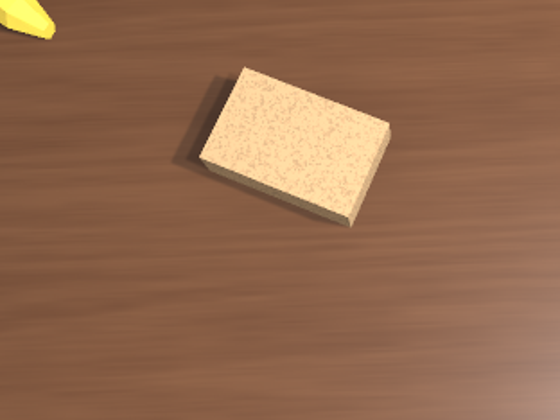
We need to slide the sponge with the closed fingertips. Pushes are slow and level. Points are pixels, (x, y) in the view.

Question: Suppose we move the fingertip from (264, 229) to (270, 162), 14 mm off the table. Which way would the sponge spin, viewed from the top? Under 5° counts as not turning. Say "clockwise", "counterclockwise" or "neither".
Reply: clockwise
